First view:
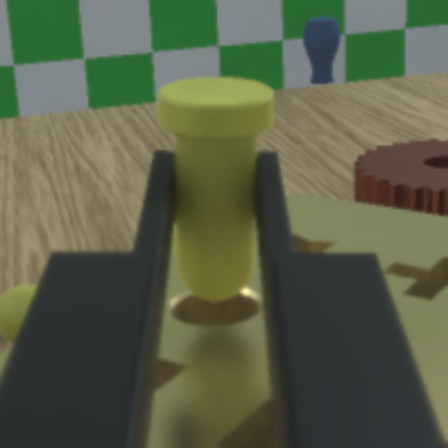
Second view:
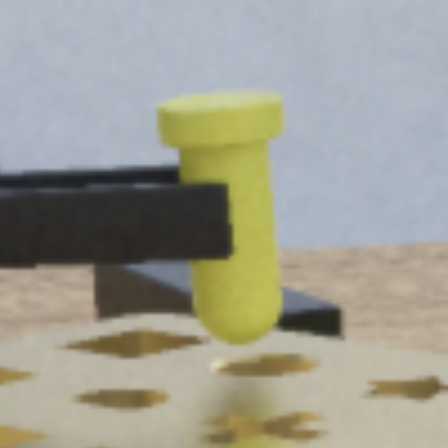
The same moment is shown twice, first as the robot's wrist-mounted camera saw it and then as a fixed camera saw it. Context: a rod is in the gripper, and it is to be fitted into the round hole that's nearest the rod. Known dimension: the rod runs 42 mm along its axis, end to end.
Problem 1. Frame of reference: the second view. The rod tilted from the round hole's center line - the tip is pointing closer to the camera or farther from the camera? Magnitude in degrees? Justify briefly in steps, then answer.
If it were straight, the rod would be seen about 79° from end-on
It's seen about 77° from end-on
Its back end leans 79 - 77 = 2° closer to the camera, so its tip points farther from the camera
=> 2° farther
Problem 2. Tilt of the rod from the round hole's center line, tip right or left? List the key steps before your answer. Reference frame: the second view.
Tip at (241, 343)
30 mm back along its center line: (225, 172)
If it were straight, that would be at (233, 171)
The difference has a component of 7.9 px left
At about 5.84 px/mm, that's 7.9 / 5.84 = 1.4 mm
Its back end leans asin(1.4 / 30) = 3° that way, so its tip points right
=> right
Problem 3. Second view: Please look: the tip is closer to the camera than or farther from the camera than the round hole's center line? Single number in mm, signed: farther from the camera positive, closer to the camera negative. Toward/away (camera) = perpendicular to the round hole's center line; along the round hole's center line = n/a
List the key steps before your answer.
The second view: tip at (241, 343), round hole at (266, 364)
The first view: tip at (215, 296), round hole at (215, 305)
Let g be the gap along the axis, d the offset away from the second view's camera, and s the offset to the right in the second view
s ≈ -4.1 mm
In the second view it looks 4.0 mm out along the axis: 0.98 g + 0.2 d = 4.0
In the first view it looks 0.0 mm across the axis (right is positive): -0.98 d - 0.18 s = 0.0
Solving: g = 3.9 mm, d = 0.8 mm
=> 0.8
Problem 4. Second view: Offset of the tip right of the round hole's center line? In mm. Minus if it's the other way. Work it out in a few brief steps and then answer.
Tip at (241, 343), round hole at (266, 364)
Gap along the axis ≈ 3.9 mm
Pushed straight in, it lands at (242, 364)
Its miss has a component of 23.4 px left
Scale that way ≈ 5.69 px/mm
Offset = 23.4 / 5.69 = 4.1 mm
=> -4.1
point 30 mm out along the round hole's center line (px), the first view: (208, 165)
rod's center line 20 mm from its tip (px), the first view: (215, 203)
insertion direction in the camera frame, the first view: [0.05, 0.94, 0.33]
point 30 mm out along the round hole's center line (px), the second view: (258, 193)
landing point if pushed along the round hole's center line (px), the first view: (216, 313)
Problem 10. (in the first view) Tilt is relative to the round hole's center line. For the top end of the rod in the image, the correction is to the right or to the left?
left
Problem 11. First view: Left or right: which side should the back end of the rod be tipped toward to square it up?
Left
